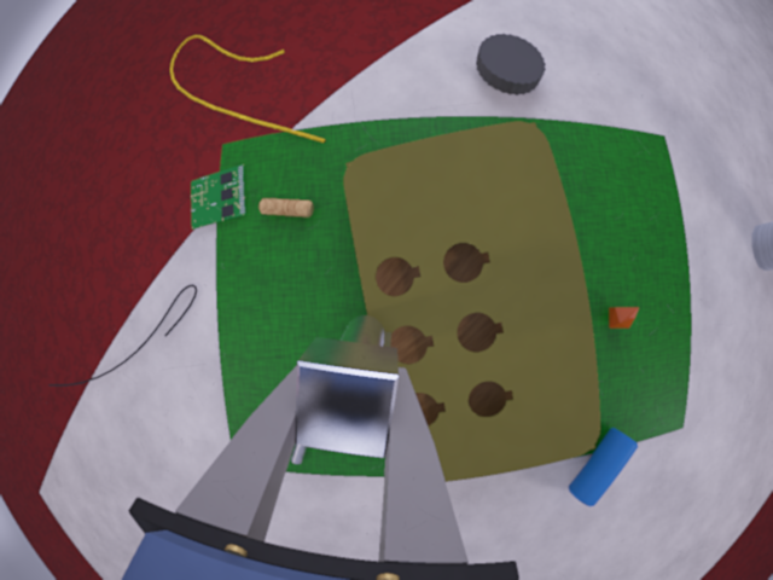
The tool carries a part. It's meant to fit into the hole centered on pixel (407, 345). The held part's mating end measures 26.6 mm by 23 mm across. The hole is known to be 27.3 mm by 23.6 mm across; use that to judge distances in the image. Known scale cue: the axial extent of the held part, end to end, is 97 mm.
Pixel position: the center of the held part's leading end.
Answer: [365, 334]

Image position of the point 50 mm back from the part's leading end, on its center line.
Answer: [356, 364]

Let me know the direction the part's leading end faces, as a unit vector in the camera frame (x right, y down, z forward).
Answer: [0.02, -0.15, 0.99]

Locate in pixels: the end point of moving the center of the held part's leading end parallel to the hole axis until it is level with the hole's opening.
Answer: [366, 333]

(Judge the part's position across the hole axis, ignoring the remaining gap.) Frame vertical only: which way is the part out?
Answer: Toward the top

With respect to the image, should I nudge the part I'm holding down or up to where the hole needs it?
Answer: down

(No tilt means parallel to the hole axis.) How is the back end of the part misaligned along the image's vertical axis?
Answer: Tilted down

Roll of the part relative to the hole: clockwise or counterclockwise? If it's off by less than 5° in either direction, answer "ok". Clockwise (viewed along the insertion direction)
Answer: Clockwise

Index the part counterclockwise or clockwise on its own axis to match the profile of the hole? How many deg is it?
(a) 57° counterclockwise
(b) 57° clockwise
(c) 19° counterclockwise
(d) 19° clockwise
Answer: c

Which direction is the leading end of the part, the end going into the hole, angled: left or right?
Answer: left

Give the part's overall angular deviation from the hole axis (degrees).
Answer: 14°
